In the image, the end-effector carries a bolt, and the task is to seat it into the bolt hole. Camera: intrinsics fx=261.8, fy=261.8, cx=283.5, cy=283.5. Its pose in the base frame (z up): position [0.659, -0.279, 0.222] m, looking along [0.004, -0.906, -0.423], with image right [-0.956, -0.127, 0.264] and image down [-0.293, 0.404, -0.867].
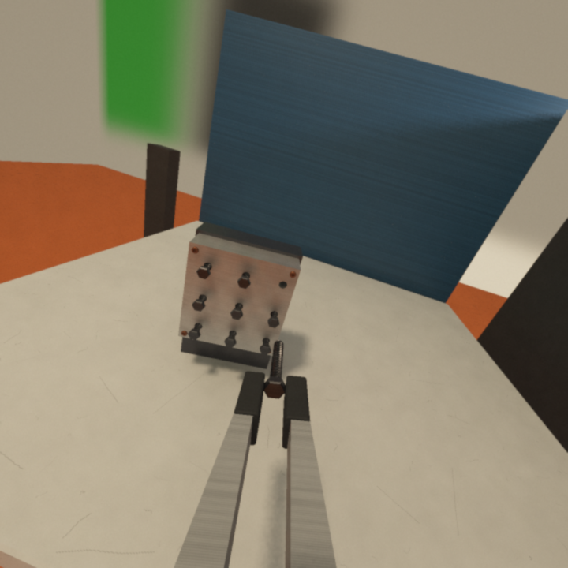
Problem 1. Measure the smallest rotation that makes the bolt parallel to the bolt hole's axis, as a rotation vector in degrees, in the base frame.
[-7, -1, 4]

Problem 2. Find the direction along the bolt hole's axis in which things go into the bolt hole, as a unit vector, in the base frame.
[0.14, -0.99, 0.00]

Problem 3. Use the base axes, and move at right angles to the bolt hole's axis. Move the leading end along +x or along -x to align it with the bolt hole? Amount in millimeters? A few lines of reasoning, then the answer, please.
Move right ≈ 2.5 mm, along [-0.96, -0.13, 0.25]
Move to the far side ≈ -0.7 mm, along [-0.25, -0.03, -0.97]
x: 2.5 × -0.96 + -0.7 × -0.25 = -2.2 mm
Final answer: -x, 2.2 mm

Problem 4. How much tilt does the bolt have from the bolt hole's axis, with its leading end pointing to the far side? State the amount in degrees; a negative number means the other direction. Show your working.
If it were straight, the bolt would be seen about 39° from end-on
It's seen about 31° from end-on
Its rear end leans 39 - 31 = 8° to the near side, so its leading end points to the far side
Final answer: +8

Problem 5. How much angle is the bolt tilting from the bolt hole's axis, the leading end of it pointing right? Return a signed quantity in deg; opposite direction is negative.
+2

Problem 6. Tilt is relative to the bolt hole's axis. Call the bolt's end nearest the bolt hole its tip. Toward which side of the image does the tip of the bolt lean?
Right

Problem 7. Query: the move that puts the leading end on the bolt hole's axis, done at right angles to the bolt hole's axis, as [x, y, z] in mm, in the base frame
[-2.3, -0.3, 1.3]

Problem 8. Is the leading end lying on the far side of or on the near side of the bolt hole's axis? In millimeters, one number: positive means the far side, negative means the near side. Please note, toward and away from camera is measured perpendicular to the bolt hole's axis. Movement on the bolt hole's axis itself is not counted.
+0.7

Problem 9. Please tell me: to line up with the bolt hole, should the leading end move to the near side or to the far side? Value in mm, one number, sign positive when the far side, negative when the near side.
-0.7

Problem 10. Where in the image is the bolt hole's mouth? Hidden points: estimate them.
(283, 284)

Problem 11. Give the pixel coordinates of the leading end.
(278, 344)

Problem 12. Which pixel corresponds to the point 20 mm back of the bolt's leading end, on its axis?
(276, 364)

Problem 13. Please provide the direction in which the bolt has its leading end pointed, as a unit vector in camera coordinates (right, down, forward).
[0.03, -0.31, 0.95]

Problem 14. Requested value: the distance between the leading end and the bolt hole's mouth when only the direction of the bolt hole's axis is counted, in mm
79.3 mm

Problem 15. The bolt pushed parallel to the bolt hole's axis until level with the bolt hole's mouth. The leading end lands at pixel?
(280, 285)

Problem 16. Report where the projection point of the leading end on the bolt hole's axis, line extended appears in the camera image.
(283, 343)

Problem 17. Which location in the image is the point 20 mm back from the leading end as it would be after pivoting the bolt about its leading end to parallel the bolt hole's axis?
(278, 368)
